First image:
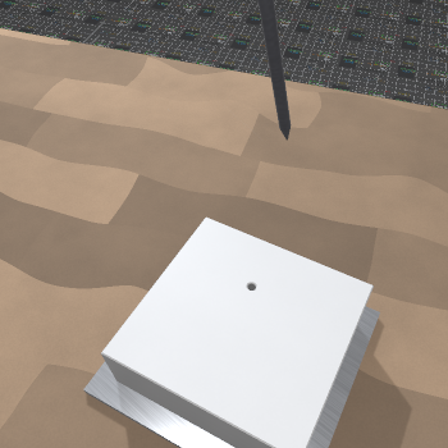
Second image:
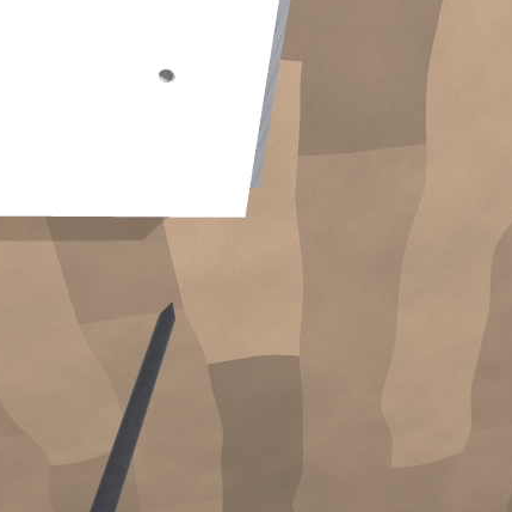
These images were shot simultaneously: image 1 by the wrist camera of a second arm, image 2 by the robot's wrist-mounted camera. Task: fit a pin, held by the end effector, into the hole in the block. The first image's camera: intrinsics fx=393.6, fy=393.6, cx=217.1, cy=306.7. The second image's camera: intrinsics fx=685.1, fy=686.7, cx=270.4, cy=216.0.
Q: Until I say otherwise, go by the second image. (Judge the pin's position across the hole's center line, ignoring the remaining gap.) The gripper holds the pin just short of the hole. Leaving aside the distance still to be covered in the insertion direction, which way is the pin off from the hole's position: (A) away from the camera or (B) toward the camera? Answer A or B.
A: A

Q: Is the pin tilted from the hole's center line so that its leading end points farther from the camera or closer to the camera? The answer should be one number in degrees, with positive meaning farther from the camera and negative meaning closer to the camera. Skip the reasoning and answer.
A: 12.5

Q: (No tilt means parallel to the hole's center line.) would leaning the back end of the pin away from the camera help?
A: yes

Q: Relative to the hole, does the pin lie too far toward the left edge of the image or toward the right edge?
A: It lies too far toward the left edge.

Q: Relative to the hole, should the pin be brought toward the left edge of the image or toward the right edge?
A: It should be brought toward the right edge.

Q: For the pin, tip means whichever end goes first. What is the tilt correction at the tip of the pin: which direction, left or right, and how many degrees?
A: Left, 13.4°
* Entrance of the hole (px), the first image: (251, 286)
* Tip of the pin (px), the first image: (287, 139)
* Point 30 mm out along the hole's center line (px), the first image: (260, 229)
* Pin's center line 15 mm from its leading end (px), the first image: (277, 79)
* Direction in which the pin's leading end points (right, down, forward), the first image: [0.27, 0.38, 0.89]
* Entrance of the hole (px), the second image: (165, 77)
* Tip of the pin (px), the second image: (171, 303)
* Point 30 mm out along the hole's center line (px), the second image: (175, 154)
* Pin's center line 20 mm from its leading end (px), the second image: (140, 396)
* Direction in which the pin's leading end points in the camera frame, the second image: [0.06, -0.46, 0.89]
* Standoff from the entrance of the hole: 63.5 mm
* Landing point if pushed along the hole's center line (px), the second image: (153, 93)
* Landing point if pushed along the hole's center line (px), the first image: (259, 295)
